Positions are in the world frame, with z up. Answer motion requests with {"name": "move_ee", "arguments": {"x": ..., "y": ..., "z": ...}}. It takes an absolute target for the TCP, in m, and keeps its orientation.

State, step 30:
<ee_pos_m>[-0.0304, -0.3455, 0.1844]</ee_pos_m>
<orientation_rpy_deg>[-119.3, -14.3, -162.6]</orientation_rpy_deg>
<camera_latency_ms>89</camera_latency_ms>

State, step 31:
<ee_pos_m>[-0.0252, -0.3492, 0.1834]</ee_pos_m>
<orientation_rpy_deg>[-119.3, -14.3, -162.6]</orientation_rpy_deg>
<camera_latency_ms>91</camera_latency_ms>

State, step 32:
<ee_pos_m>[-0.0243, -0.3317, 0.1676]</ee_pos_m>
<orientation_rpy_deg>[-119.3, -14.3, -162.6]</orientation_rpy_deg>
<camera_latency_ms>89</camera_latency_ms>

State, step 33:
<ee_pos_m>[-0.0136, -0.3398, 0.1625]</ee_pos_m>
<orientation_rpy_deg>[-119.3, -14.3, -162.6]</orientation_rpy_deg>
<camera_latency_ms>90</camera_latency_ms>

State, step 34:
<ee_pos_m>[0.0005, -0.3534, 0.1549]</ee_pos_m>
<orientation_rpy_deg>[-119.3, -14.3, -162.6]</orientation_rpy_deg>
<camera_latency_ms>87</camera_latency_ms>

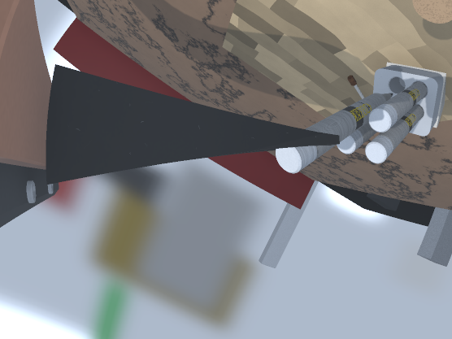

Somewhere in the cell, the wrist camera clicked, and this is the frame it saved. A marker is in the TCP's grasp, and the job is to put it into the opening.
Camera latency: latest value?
87 ms
